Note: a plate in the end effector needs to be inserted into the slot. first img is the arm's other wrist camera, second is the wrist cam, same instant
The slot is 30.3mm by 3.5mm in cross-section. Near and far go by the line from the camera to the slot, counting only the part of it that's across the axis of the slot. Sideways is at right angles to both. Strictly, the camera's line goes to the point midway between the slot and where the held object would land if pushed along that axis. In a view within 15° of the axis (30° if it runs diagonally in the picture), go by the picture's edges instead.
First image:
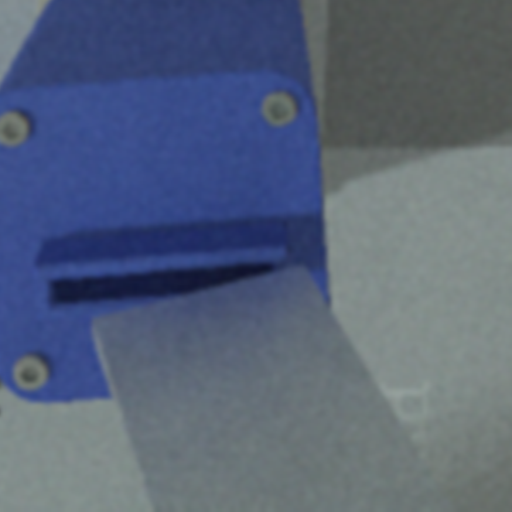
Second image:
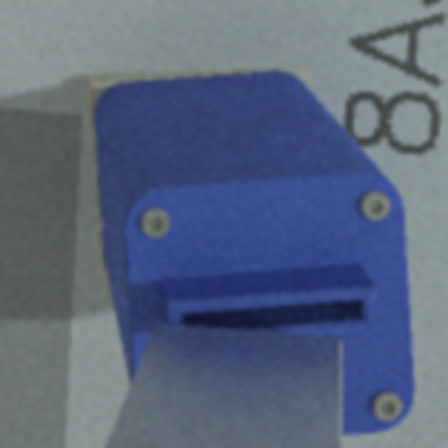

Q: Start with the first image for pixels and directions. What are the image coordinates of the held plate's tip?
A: (200, 298)
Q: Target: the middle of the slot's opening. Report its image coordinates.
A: (162, 285)
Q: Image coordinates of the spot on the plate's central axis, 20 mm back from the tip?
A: (246, 398)
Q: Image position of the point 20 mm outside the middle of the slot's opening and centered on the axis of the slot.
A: (151, 366)
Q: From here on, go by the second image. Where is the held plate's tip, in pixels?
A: (247, 338)
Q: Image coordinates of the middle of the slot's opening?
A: (272, 318)
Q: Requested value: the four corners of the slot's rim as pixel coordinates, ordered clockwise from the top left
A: (181, 315), (363, 301), (364, 322), (182, 336)
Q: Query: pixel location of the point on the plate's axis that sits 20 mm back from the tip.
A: (235, 396)
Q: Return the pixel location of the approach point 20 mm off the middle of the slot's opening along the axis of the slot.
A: (308, 393)
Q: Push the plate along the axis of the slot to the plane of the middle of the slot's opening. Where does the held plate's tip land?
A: (240, 322)
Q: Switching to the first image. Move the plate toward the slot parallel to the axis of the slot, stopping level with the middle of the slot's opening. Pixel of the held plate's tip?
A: (201, 281)
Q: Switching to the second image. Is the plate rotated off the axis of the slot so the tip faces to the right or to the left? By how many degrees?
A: 13.4 deg right
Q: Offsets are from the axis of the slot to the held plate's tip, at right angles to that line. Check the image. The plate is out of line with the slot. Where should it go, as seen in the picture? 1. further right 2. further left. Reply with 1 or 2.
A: 1
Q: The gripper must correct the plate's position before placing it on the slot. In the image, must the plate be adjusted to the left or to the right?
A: To the right
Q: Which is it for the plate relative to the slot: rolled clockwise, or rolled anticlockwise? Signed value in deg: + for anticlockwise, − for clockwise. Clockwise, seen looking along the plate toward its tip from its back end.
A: 0.0
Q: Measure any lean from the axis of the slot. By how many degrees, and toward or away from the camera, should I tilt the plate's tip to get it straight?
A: 14.1 degrees, toward the camera.
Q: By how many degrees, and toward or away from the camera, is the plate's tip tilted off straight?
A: 14.1 degrees, away from the camera.
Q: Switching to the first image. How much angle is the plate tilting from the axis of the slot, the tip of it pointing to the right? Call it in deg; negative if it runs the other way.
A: -18.6
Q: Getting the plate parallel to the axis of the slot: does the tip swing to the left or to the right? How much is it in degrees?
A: 18.6 deg right
